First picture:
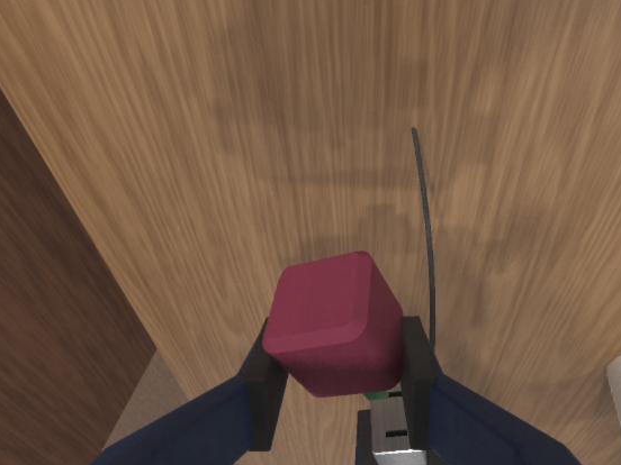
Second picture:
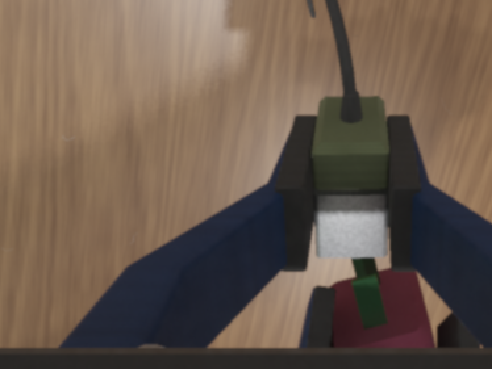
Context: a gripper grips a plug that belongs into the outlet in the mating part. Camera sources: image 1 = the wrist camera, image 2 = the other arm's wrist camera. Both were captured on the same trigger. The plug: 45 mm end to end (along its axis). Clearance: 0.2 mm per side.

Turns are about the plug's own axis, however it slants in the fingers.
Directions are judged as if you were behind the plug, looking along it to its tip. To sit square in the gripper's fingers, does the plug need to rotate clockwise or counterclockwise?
Counterclockwise
